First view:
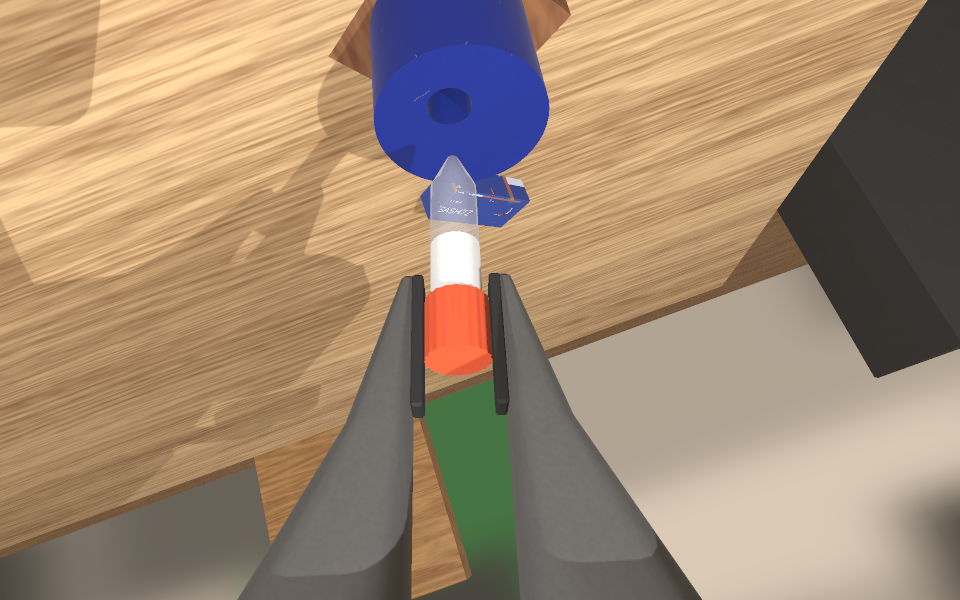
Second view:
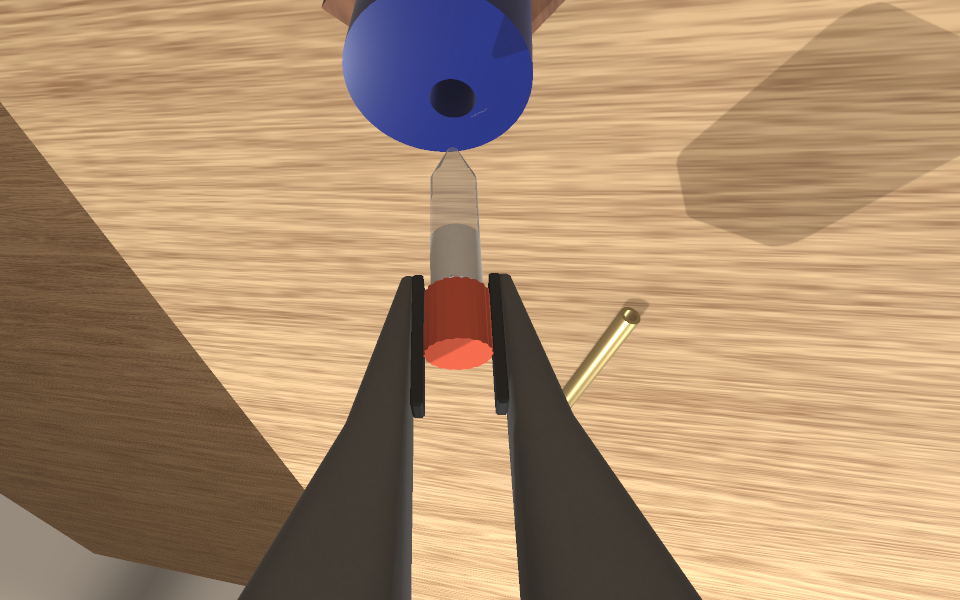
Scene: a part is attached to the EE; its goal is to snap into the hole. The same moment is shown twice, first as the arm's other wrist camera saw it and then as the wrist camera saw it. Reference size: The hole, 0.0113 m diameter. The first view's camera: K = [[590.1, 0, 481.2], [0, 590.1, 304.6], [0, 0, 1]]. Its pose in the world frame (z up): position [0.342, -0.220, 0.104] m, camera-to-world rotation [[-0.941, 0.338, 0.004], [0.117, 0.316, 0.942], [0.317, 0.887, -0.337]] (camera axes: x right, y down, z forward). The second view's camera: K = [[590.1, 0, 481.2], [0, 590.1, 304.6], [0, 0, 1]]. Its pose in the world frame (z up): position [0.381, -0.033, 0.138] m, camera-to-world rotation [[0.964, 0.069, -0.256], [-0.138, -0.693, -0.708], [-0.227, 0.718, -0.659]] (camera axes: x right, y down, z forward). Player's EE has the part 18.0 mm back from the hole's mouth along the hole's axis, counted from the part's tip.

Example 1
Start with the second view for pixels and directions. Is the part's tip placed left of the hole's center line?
No
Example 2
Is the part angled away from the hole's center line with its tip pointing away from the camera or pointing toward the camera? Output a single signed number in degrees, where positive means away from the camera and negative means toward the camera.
-1
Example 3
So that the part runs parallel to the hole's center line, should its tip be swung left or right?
Right
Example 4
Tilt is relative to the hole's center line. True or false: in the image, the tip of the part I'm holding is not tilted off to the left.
False
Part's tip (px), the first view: (452, 159)
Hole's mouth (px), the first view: (449, 106)
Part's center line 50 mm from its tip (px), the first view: (458, 352)
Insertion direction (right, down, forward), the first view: [-0.13, -0.85, 0.50]
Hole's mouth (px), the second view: (452, 99)
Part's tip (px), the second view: (452, 151)
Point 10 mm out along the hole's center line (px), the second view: (450, 126)
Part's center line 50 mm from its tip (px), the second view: (458, 345)
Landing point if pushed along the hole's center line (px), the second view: (456, 100)
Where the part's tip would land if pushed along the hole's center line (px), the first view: (445, 106)
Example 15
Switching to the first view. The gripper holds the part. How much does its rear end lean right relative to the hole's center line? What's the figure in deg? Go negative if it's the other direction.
-4
